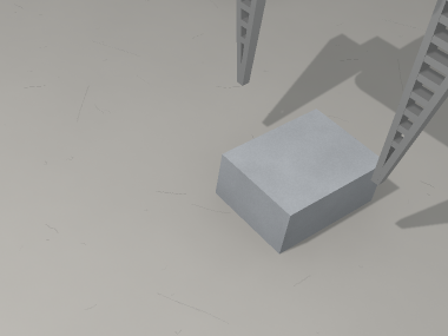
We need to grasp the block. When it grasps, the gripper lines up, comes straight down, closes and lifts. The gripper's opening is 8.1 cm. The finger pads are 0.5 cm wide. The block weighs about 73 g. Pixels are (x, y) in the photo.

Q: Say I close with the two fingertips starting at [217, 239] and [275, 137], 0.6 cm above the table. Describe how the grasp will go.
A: It slips out as the fingers close.
